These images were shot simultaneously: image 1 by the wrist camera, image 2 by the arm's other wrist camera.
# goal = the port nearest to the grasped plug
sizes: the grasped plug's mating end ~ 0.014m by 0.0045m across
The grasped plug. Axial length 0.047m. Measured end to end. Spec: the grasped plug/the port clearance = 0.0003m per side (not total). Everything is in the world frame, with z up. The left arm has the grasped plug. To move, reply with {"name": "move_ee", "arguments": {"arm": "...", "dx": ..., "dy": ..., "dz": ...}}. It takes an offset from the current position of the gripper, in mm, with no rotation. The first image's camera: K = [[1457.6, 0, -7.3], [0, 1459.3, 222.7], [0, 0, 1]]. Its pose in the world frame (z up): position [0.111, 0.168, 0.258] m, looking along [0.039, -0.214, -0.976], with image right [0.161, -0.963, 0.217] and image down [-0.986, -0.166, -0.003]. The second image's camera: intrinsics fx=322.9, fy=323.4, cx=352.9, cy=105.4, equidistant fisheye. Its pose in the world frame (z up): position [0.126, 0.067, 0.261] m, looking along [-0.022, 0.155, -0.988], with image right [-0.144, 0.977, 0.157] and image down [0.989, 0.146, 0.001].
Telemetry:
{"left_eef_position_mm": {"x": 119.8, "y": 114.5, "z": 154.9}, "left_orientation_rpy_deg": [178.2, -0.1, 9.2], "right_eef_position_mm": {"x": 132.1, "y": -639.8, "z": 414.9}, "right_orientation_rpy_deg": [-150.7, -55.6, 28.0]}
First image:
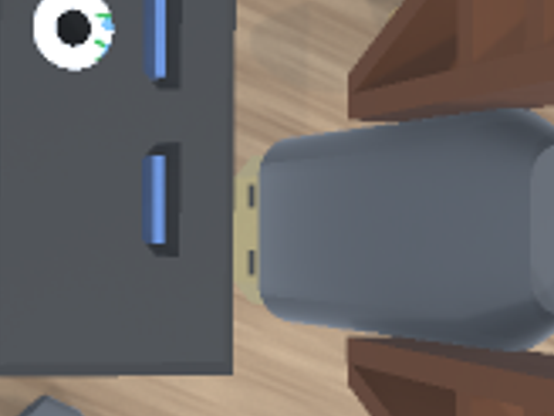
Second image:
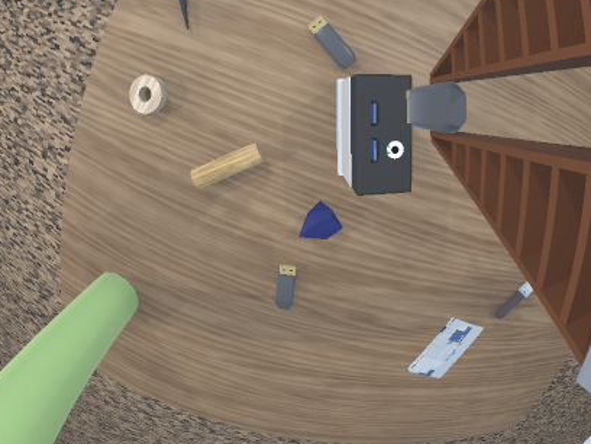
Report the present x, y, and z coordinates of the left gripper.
{"x": 119.8, "y": 114.5, "z": 154.9}
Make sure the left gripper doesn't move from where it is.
{"name": "move_ee", "arguments": {"arm": "left", "dx": 0.0, "dy": 0.0, "dz": 0.0}}
